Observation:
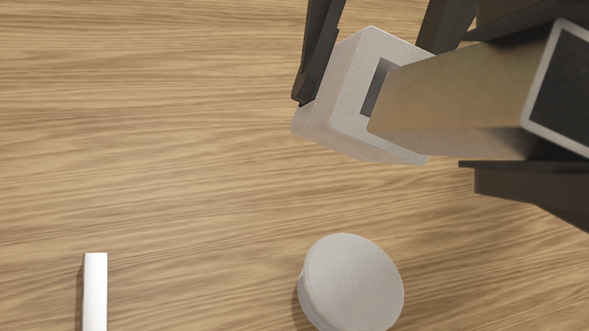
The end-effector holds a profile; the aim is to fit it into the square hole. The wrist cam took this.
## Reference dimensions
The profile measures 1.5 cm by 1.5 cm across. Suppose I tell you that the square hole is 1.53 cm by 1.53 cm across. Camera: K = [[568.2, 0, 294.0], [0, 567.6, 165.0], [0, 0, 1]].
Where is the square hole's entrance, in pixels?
(396, 96)
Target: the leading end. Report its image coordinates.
(406, 112)
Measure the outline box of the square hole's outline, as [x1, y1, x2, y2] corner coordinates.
[359, 56, 432, 136]
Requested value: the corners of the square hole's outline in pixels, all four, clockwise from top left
(380, 56), (432, 80), (412, 136), (359, 113)
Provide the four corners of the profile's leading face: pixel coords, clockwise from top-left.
(389, 67), (446, 93), (423, 156), (364, 131)
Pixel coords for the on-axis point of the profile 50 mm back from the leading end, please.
(564, 95)
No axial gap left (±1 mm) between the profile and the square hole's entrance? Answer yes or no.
no
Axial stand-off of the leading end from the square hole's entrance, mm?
17.7 mm
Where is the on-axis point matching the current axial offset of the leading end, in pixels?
(428, 90)
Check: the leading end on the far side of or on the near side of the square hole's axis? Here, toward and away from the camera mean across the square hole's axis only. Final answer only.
near side
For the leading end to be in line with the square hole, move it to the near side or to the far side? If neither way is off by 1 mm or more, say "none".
far side
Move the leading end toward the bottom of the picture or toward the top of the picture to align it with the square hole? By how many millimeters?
up, 3.9 mm
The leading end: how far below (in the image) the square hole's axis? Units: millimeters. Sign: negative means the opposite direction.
3.9
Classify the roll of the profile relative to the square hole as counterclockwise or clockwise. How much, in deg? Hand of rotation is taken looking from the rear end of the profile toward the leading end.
0 degrees
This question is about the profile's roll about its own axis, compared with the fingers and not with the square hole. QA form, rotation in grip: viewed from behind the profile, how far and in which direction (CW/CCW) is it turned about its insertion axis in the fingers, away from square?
21° CW
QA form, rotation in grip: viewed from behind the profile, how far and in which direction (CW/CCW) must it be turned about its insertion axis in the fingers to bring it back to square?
21° CCW
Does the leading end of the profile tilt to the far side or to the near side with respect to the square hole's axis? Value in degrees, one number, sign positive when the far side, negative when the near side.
0
